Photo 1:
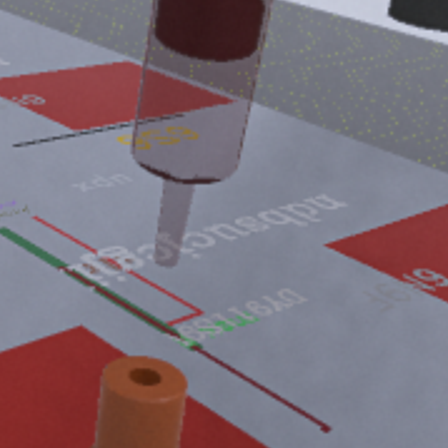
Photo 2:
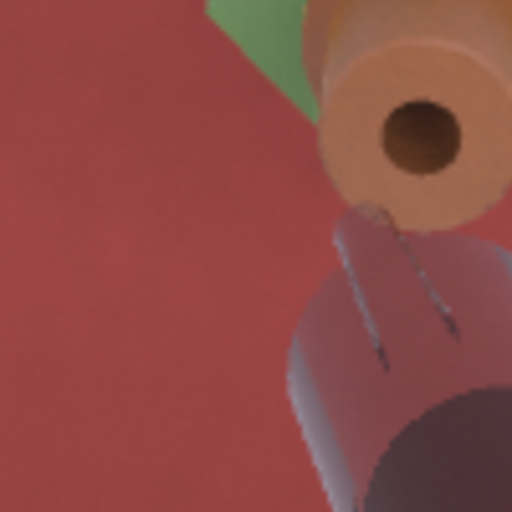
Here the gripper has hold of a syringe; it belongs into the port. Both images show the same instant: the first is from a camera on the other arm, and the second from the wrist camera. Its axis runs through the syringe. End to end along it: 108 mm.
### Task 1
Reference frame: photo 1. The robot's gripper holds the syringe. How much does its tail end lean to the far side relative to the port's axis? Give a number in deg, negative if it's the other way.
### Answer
-12

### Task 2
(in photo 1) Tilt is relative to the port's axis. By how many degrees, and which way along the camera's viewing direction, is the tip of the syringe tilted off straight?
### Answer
12° away from the camera

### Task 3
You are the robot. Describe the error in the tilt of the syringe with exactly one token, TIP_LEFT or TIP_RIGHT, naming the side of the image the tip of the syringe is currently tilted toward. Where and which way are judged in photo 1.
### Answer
TIP_LEFT

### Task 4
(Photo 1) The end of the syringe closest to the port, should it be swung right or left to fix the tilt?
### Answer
It should be swung right.

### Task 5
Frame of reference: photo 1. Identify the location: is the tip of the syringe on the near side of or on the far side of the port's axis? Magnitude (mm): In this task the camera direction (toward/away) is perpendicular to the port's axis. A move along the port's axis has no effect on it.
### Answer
far side, 3.5 mm

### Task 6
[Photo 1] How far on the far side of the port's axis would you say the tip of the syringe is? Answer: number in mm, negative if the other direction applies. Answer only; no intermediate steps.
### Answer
3.5

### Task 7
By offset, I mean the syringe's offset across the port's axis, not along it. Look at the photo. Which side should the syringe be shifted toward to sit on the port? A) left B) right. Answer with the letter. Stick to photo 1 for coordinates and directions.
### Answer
A

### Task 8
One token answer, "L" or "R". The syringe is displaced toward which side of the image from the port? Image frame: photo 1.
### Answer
R

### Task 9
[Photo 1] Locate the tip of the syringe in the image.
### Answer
(165, 259)

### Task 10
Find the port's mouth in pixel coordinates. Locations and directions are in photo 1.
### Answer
(145, 376)

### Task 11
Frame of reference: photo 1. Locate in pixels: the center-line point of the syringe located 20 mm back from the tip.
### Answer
(183, 159)

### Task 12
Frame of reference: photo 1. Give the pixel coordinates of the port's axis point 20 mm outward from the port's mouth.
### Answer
(158, 271)

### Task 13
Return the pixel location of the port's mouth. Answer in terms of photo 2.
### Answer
(421, 137)

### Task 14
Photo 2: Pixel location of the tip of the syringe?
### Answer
(364, 231)

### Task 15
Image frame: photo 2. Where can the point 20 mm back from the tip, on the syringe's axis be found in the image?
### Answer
(424, 356)

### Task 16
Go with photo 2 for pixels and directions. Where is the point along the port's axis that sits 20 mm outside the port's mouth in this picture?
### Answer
(416, 248)

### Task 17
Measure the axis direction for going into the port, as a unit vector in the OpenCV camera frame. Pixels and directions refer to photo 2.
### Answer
[0.00, -0.42, 0.91]

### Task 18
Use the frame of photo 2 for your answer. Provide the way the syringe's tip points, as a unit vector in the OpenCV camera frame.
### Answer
[-0.21, -0.41, 0.89]

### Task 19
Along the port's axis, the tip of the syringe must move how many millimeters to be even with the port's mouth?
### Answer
20.7 mm

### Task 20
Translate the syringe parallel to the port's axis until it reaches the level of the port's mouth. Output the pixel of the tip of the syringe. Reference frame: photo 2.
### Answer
(374, 117)

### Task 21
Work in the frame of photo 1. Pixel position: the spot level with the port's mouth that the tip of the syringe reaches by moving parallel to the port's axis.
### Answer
(151, 367)
